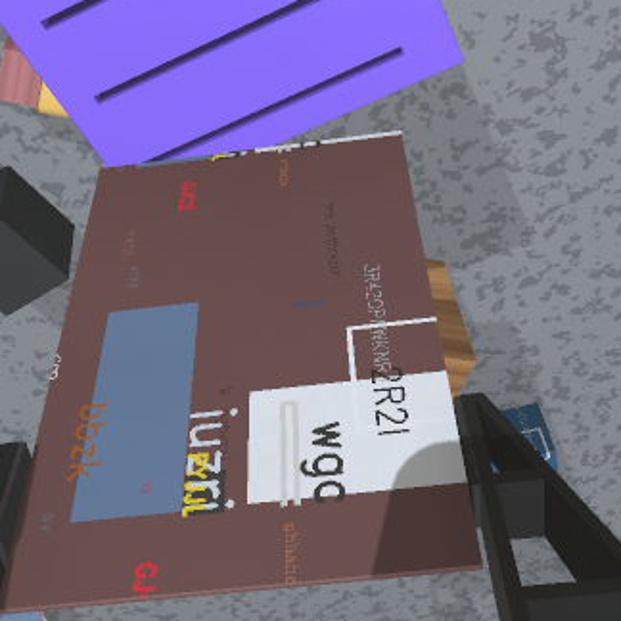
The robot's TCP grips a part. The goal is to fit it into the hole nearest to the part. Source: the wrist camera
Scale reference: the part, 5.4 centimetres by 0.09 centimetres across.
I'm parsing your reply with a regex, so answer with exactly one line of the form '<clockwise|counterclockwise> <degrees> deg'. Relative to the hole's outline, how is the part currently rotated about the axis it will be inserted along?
clockwise 17 deg

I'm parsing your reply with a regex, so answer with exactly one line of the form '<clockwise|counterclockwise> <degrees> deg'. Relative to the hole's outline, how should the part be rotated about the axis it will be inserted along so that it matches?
counterclockwise 17 deg

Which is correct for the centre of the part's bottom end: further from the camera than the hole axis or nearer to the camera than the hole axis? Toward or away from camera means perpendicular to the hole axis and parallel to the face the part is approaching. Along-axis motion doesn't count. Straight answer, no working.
Nearer

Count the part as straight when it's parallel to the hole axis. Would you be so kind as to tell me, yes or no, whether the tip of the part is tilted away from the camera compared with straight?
Yes

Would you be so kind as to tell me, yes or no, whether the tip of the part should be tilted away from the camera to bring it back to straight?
No

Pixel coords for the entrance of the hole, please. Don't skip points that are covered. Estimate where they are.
[269, 110]

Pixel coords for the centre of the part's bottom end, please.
[249, 151]

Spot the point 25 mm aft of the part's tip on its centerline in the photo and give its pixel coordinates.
[246, 240]

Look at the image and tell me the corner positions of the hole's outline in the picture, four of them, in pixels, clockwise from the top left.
[142, 162], [399, 47], [402, 55], [147, 169]

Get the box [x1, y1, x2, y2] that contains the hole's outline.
[142, 47, 402, 169]

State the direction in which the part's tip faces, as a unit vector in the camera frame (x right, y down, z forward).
[-0.02, -0.62, 0.79]

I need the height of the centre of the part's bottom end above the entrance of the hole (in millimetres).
16

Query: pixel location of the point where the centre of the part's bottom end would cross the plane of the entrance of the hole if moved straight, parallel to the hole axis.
[243, 103]
